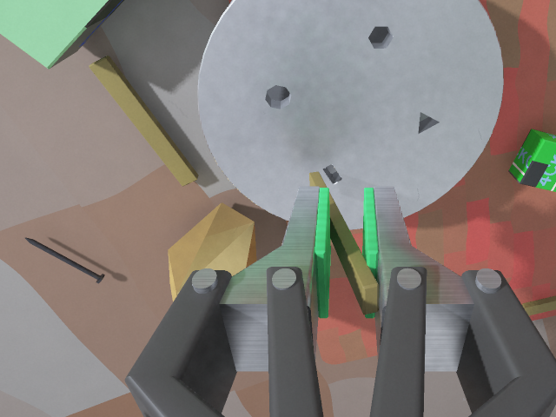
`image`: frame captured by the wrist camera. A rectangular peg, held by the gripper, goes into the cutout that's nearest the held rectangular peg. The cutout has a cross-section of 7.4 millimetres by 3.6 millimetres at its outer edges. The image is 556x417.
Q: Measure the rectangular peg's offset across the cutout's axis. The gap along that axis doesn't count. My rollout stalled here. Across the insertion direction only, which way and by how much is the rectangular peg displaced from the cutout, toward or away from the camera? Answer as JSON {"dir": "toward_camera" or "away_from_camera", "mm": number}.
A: {"dir": "toward_camera", "mm": 2.8}
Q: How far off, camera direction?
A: 2.8 mm too close to the camera.
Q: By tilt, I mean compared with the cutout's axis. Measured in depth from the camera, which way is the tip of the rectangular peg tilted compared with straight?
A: Away from the camera
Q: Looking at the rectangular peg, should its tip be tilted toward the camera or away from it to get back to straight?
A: toward
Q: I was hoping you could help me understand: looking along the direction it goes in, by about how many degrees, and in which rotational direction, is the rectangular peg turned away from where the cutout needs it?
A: 29° clockwise
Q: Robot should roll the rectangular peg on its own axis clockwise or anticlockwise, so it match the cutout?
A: anticlockwise
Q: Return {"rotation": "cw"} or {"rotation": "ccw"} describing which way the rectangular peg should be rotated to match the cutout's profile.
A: {"rotation": "ccw"}
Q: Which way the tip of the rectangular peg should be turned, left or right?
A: It should be turned to the right.
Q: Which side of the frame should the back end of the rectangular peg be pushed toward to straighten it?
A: Left
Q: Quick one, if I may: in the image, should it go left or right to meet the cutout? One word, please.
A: right
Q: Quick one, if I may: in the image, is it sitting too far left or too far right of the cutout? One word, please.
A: left
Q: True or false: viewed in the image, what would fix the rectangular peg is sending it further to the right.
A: True
